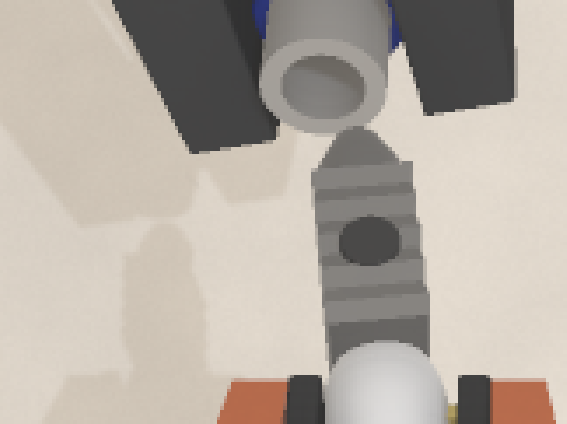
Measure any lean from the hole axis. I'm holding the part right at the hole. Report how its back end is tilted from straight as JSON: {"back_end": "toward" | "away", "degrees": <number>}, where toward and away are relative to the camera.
{"back_end": "away", "degrees": 6}
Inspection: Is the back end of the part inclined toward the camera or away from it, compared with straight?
The back end is inclined 6° away from the camera.
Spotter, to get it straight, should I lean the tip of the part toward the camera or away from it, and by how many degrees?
Away from the camera, 6°
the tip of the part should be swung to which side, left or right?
right
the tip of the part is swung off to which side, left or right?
left
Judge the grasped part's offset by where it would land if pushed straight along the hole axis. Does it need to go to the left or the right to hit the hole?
left
